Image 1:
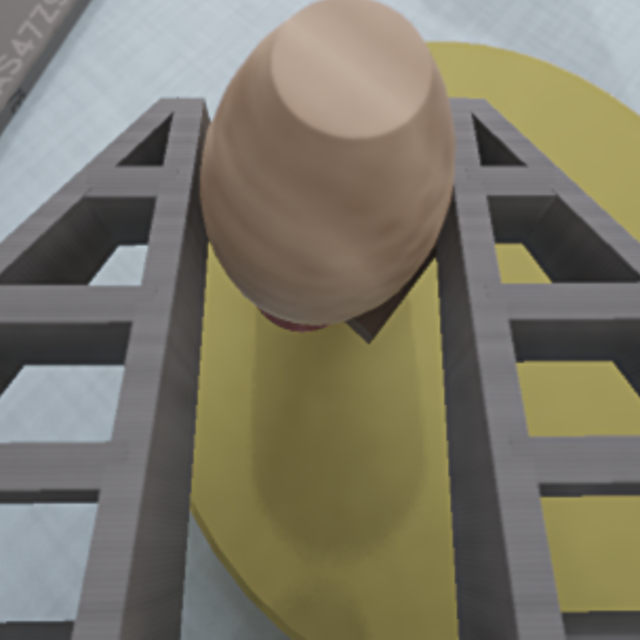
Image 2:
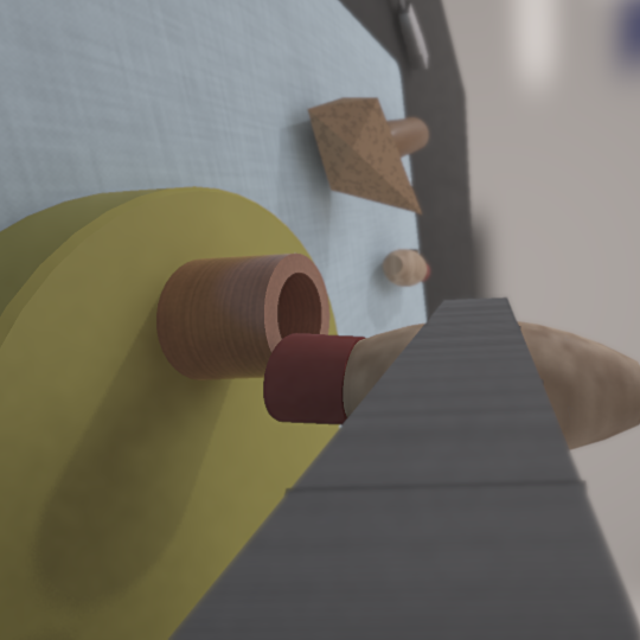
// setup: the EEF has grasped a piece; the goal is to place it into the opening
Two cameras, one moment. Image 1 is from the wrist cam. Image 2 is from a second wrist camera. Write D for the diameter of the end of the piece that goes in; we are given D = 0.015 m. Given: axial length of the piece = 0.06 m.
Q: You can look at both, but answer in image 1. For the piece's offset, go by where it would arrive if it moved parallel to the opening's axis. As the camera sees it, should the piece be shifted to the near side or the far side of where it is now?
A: the far side

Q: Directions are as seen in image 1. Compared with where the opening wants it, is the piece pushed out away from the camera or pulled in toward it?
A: Pulled in

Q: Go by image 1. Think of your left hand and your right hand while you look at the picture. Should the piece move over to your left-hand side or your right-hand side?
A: It should move over to the right-hand side.

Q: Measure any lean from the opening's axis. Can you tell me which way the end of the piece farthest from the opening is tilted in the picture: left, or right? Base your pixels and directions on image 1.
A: Right

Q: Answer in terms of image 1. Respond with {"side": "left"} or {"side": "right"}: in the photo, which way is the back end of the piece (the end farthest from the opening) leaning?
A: {"side": "right"}

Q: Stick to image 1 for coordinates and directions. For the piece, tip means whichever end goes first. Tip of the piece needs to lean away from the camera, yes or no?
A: No

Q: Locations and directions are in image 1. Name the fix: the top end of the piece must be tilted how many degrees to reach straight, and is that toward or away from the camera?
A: 3 degrees away from the camera
